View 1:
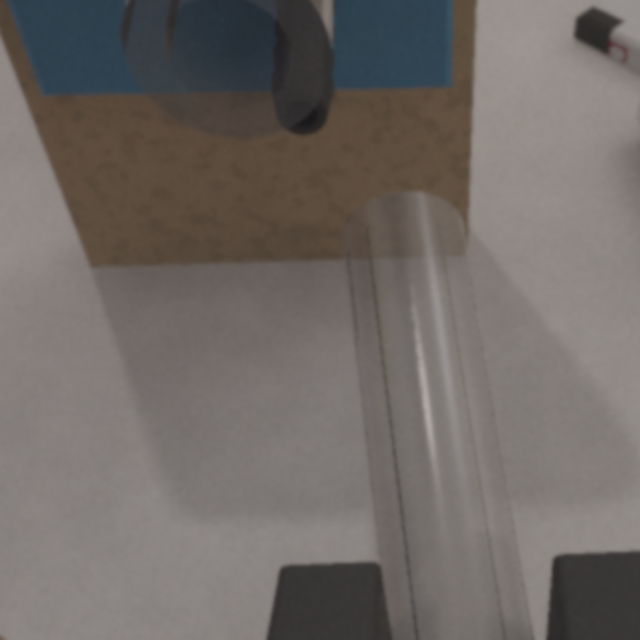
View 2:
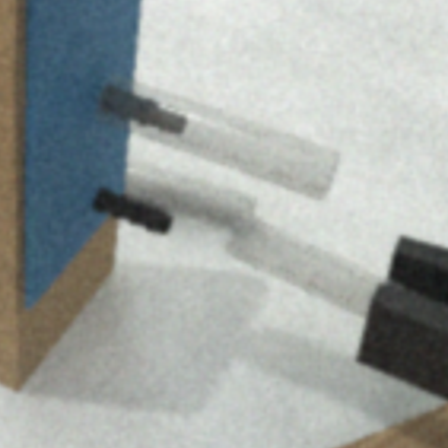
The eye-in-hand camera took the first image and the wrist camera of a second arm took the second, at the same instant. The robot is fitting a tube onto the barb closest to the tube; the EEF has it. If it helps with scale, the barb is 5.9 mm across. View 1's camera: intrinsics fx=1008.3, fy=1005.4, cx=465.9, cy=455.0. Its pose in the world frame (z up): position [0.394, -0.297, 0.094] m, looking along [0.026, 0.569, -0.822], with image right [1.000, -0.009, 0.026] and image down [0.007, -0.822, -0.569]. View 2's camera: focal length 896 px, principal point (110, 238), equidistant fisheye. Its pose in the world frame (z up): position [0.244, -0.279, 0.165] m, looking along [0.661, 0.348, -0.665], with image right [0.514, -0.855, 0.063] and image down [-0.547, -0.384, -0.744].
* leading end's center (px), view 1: (402, 229)
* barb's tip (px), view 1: (301, 114)
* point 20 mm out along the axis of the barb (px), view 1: (295, 274)
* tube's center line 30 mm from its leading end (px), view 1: (449, 557)
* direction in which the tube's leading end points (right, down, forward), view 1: [-0.14, -0.90, 0.42]
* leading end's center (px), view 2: (233, 232)
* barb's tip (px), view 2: (169, 225)
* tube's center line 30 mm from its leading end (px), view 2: (353, 288)
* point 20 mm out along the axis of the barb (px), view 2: (253, 258)
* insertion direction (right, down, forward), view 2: [-0.88, -0.35, 0.31]
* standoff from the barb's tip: 12 mm
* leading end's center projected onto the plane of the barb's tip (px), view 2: (183, 213)
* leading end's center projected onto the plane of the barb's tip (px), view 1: (398, 136)
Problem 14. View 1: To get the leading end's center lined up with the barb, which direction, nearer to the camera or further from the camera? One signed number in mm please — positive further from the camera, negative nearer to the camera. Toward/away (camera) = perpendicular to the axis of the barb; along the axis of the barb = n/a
-2
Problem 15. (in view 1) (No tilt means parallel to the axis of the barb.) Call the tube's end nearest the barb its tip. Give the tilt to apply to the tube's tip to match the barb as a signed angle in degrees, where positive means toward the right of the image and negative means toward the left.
+5°
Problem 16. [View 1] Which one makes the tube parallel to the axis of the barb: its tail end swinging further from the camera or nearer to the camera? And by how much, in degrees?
nearer, 9 degrees
